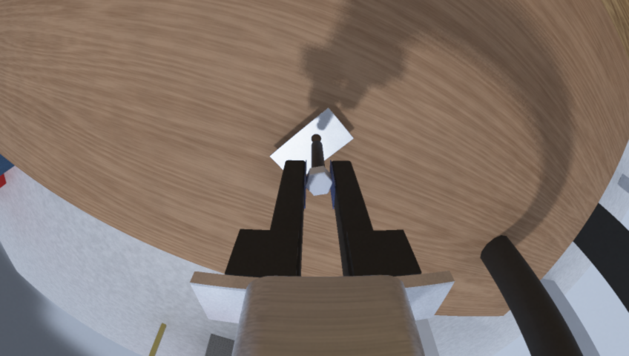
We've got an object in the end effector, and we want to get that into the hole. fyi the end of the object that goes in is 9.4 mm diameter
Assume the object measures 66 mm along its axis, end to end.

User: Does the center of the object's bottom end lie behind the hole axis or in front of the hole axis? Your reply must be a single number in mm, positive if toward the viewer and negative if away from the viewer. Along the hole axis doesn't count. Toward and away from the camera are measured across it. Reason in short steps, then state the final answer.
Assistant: Leading end at [316, 145], hole at [316, 138]
Gap along the axis ≈ 29.1 mm
Pushed straight in, it lands at [316, 135]
Its miss has a component of 3.7 px toward the viewer
Scale that way ≈ 1.01 px/mm
Offset = 3.7 / 1.01 = 3.7 mm
So: 3.7

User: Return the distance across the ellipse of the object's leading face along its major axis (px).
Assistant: 11 px

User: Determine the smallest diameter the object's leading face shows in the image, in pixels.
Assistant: 11 px

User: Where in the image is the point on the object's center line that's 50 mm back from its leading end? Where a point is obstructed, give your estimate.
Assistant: [318, 172]

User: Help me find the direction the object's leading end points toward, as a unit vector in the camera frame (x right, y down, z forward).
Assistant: [0.01, -0.47, 0.88]

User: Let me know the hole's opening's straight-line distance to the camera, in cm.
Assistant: 23.6 cm

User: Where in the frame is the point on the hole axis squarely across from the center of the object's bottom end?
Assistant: [316, 149]
